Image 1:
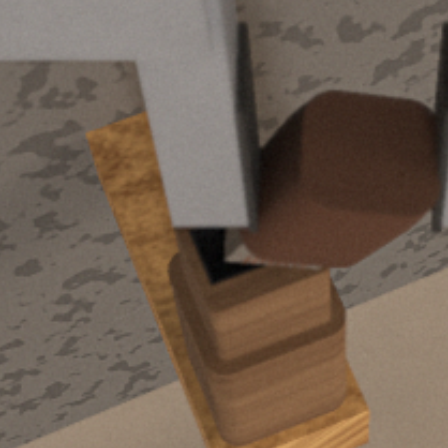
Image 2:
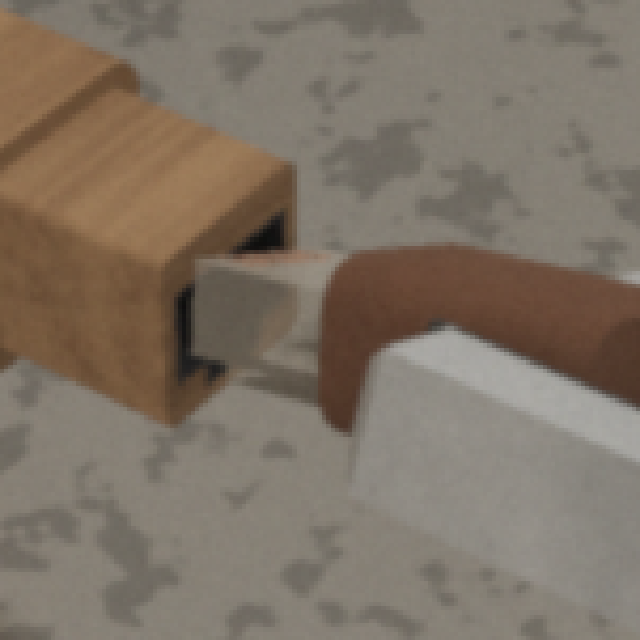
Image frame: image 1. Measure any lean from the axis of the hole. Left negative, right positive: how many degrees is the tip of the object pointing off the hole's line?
-14°

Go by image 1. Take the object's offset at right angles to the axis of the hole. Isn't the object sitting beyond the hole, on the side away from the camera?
No

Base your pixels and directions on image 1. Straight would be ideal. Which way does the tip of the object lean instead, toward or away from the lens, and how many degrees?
Away from the lens, 16°

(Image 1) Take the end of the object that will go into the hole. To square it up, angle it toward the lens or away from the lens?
Toward the lens

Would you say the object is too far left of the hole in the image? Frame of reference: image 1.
No

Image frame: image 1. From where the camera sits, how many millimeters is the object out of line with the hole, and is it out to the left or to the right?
2.8 mm, to the right

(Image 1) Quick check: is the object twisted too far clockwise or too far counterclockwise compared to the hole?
clockwise

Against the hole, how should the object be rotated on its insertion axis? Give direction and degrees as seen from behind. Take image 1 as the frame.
Anticlockwise 23°

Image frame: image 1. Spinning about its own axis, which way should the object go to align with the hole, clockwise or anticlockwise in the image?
It should go anticlockwise.
